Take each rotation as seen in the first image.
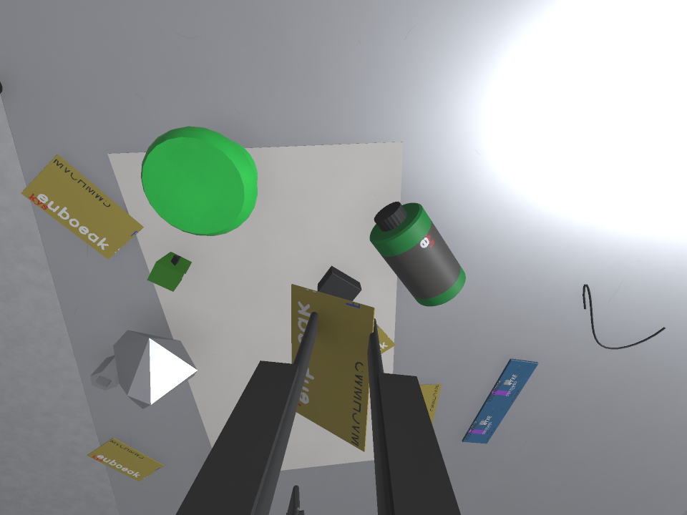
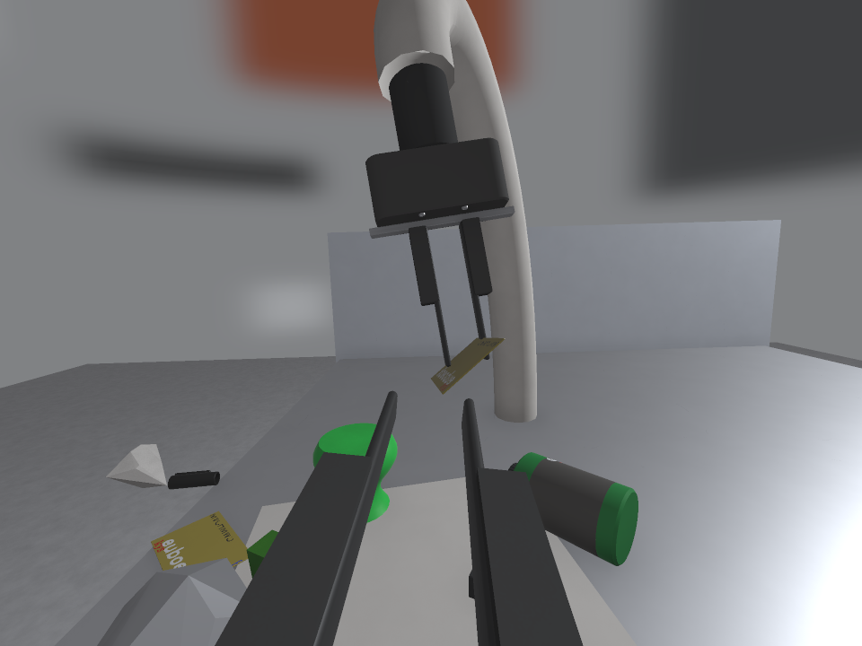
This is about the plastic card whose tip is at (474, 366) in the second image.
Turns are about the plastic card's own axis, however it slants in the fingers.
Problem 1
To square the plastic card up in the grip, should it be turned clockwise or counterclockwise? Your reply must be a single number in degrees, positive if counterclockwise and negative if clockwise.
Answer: 31

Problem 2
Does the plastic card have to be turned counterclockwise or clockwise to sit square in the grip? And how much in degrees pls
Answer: counterclockwise, 31 degrees
